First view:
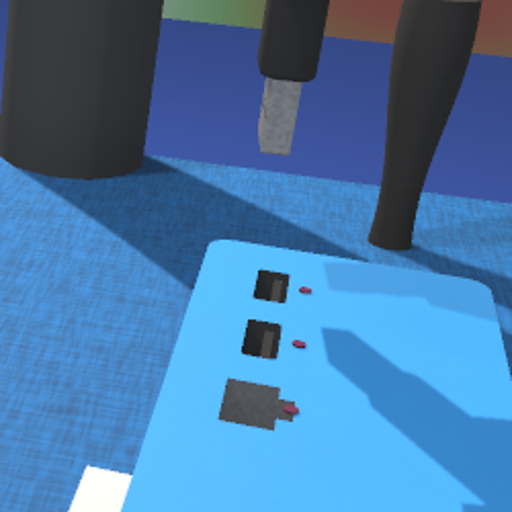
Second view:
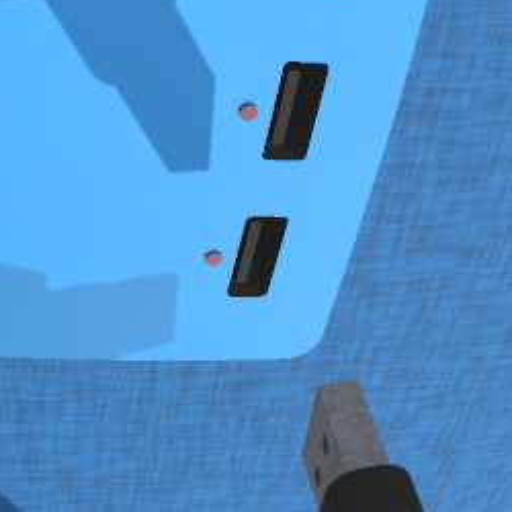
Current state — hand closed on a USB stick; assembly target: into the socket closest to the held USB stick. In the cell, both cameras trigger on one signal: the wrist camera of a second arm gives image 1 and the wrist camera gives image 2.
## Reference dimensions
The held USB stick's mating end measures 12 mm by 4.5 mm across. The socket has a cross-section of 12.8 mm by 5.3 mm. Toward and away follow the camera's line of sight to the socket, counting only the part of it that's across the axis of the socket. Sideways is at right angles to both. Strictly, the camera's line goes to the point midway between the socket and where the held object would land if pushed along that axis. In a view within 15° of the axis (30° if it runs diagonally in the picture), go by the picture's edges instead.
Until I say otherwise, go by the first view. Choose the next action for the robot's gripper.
Roll the USB stick 7 degrees clockwise, as seen from its rear end. Shift the USB stick 3.7 mm right and 3.3 mm to the near side. Then guide it straight in.
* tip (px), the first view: [272, 143]
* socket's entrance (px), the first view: [271, 286]
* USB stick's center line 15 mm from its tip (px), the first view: [288, 51]
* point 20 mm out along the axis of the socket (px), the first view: [292, 171]
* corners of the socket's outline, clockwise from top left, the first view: [258, 269], [290, 274], [285, 304], [252, 298]
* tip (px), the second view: [329, 418]
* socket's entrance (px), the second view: [257, 257]
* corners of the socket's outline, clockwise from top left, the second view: [246, 216], [289, 216], [266, 296], [225, 296]
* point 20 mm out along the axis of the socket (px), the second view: [296, 378]
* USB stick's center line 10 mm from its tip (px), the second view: [353, 490]
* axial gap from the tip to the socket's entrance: 23.1 mm
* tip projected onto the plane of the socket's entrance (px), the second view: [280, 277]
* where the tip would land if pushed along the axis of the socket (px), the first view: [250, 274]
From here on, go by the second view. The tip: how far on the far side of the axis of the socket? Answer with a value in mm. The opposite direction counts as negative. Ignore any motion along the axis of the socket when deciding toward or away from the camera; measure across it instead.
4.6
